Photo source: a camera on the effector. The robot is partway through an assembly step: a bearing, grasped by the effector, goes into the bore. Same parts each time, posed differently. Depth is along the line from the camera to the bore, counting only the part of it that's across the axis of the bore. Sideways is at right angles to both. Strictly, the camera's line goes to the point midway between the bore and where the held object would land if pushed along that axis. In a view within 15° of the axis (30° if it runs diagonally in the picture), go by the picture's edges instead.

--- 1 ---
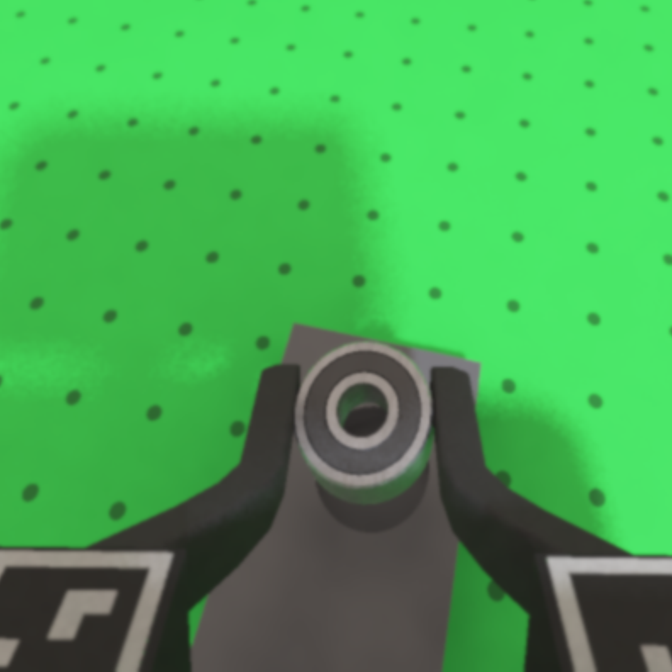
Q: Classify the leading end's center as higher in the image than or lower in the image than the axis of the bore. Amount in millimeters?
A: Lower, 1.9 mm
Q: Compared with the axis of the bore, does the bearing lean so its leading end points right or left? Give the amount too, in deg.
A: Right, 3.7°
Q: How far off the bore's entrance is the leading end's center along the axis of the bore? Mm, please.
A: Can't tell exactly from nearly end-on: about 19 to 33 mm. A side view would settle it.

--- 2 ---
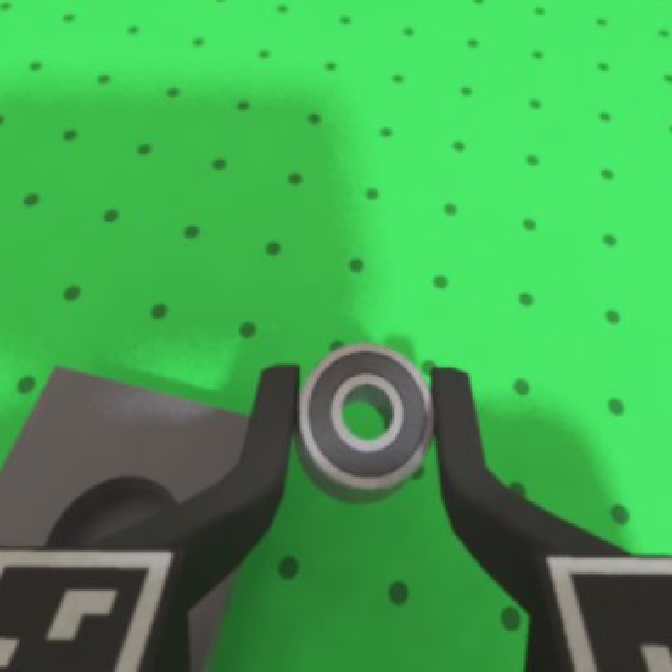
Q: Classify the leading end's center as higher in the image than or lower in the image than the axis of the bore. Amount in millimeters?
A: Higher, 13.4 mm
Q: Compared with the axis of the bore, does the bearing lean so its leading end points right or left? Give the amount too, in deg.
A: Left, 5.2°
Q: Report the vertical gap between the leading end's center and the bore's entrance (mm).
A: 8.8 mm

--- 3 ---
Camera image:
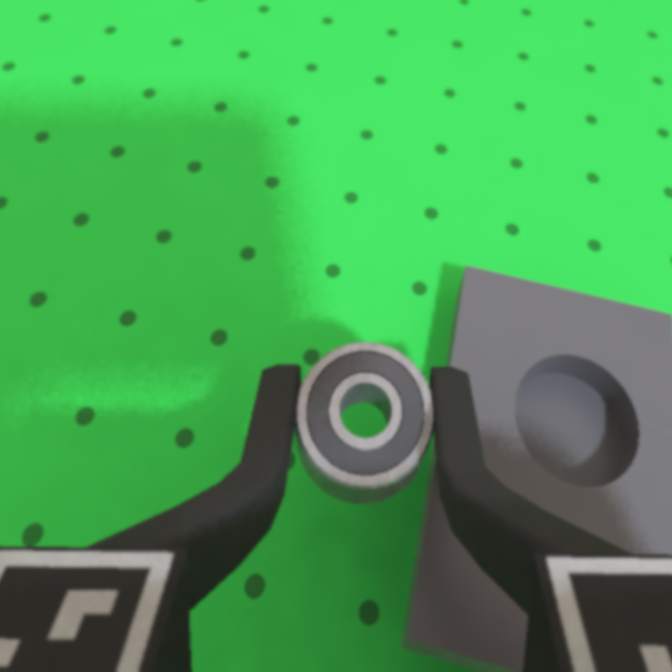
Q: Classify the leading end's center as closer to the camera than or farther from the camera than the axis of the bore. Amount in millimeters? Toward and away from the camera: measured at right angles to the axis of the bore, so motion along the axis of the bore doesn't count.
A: Closer, 20.5 mm
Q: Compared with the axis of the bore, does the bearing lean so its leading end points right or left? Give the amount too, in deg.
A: 0.0°
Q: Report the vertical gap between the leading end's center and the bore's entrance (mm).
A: 6.2 mm
